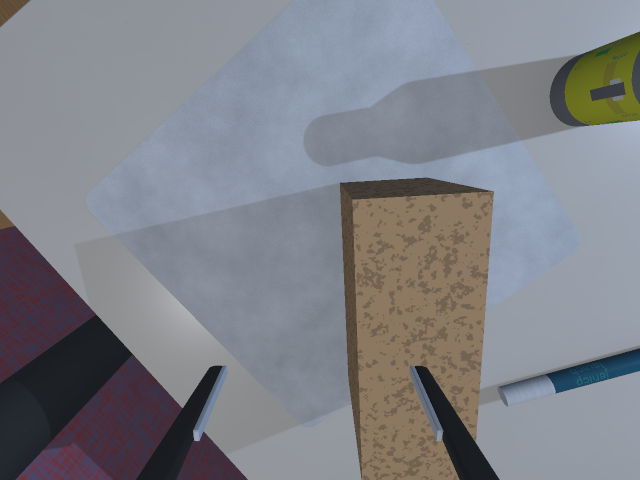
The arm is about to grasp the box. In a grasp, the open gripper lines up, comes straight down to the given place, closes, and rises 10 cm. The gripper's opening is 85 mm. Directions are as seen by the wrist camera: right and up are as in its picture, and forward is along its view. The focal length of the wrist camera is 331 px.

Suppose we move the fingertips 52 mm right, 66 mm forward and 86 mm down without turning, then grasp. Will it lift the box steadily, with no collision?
No.

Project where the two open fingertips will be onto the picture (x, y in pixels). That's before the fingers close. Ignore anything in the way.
(333, 459) and (460, 459)

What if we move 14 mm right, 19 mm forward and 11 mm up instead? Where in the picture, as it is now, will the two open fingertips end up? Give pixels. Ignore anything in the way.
(264, 333) and (426, 334)

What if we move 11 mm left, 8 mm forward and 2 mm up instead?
(210, 359) and (383, 359)

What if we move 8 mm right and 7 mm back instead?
(240, 375) and (430, 375)

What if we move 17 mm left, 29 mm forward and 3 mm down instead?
(212, 353) and (365, 353)

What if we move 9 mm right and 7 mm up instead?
(247, 353) and (429, 354)

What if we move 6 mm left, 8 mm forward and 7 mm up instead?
(219, 347) and (392, 347)

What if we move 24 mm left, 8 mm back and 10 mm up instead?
(168, 354) and (360, 355)
